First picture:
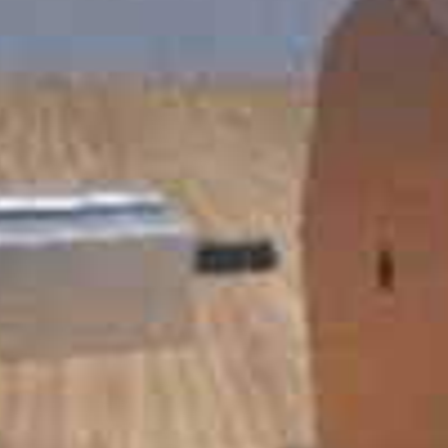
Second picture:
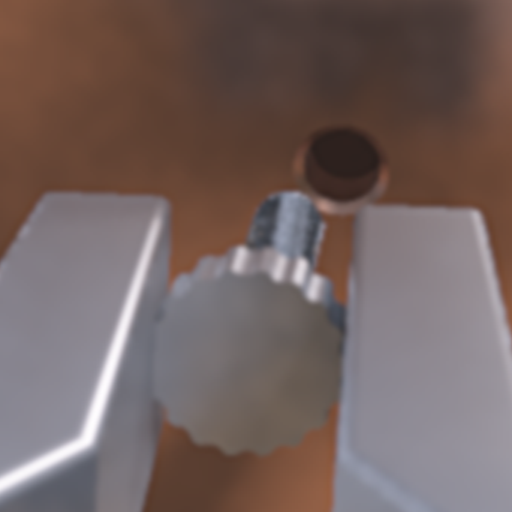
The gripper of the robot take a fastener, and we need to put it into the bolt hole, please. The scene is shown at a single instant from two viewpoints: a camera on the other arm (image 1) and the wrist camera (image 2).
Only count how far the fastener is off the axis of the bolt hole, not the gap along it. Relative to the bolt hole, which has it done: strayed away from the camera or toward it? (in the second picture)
toward

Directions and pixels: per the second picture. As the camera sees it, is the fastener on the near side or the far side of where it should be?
the near side

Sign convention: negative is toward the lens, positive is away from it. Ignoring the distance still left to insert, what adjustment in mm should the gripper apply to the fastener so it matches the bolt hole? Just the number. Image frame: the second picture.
1

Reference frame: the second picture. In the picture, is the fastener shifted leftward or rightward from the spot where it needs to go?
It's shifted leftward.

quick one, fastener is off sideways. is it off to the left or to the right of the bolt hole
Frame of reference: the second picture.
to the left

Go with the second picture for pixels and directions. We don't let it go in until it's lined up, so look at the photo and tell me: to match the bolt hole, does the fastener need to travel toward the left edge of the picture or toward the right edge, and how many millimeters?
Toward the right edge, 3 mm
